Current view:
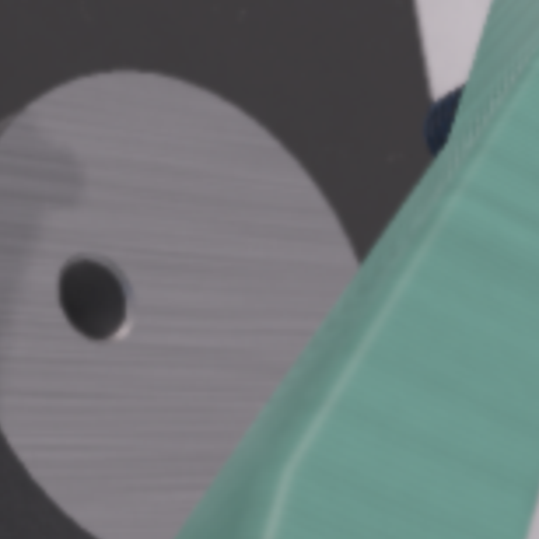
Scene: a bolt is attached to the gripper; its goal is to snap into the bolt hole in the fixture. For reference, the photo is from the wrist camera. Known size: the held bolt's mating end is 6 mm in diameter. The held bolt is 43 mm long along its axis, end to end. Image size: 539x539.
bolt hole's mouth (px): (96, 297)
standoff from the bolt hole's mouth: 47.1 mm
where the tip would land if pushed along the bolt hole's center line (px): (91, 298)
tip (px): (459, 135)

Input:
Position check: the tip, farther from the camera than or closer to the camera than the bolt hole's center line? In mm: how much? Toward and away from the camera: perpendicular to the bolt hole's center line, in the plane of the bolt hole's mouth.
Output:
closer, 0.6 mm

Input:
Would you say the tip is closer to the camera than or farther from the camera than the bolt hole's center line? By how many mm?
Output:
closer, 0.6 mm

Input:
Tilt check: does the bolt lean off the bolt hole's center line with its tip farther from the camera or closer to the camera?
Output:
farther

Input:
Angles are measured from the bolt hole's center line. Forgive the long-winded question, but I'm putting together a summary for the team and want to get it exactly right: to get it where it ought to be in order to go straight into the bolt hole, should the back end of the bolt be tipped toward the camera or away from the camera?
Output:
Away
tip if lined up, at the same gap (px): (464, 134)
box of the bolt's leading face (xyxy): [422, 95, 496, 174]
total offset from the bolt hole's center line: 0.6 mm
